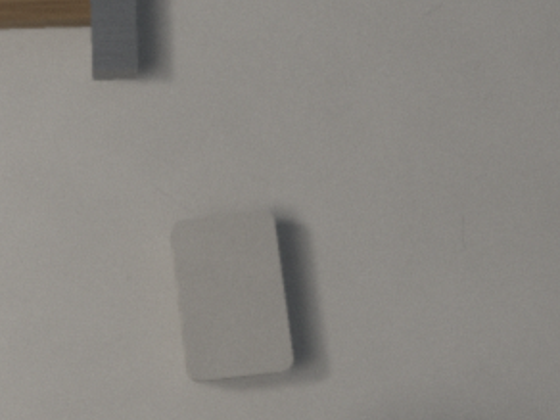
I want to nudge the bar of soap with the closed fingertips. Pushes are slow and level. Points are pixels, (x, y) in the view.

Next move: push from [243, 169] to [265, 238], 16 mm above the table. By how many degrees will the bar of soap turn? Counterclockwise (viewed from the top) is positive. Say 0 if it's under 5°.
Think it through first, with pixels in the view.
In the view, it goes mostly down.
The center of mass is at [230, 296].
The push's line passes right of the center of mass.
Pushing down, right of the center of mass, turns it clockwise.
Answer: -14
